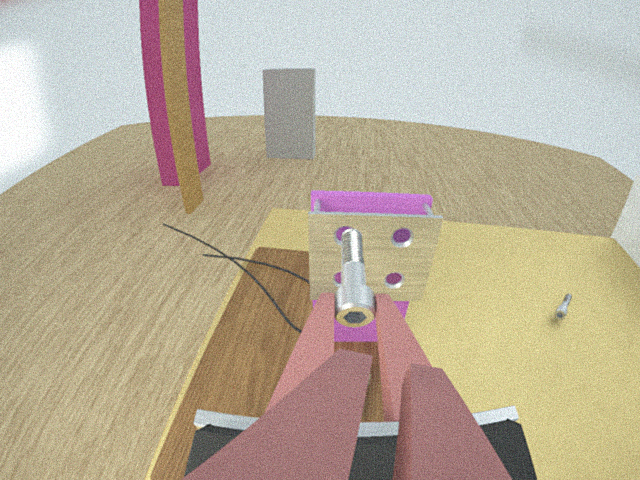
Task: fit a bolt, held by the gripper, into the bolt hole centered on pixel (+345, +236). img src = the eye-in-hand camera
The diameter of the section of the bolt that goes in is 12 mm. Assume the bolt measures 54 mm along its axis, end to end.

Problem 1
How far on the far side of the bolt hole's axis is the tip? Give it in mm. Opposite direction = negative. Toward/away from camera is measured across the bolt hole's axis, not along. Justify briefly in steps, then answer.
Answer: Tip at [351, 236], bolt hole at [345, 236]
Gap along the axis ≈ 41.4 mm
Pushed straight in, it lands at [349, 202]
Its miss has a component of 33.7 px towards the camera
Scale that way ≈ 1.24 px/mm
Offset = 33.7 / 1.24 = 27.2 mm
=> -27.2

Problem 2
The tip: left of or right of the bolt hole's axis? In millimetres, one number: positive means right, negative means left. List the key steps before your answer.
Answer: Tip at [351, 236], bolt hole at [345, 236]
Gap along the axis ≈ 41.4 mm
Pushed straight in, it lands at [349, 202]
Its miss has a component of 5.9 px right
Scale that way ≈ 1.44 px/mm
Offset = 5.9 / 1.44 = 4.1 mm
=> 4.1

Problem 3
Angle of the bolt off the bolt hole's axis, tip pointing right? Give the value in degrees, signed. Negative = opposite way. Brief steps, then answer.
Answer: Tip at [351, 236]
50 mm back along its center line: [354, 310]
If it were straight, that would be at [356, 301]
The difference has a component of 2.1 px left
At about 2.29 px/mm, that's 2.1 / 2.29 = 0.9 mm
Its back end leans asin(0.9 / 50) = 1° that way, so its tip points right
=> 1

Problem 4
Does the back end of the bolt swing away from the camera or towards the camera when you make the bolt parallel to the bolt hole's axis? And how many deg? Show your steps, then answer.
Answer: If it were straight, the bolt would be seen about 34° from end-on
It's seen about 41° from end-on
Its back end leans 41 - 34 = 7° away from the camera, so its tip points towards the camera
=> towards, 7 degrees
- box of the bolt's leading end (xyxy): [341, 228, 362, 244]
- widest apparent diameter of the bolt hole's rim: 19 px
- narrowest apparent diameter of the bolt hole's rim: 16 px
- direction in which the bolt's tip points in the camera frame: [0.03, -0.65, 0.76]
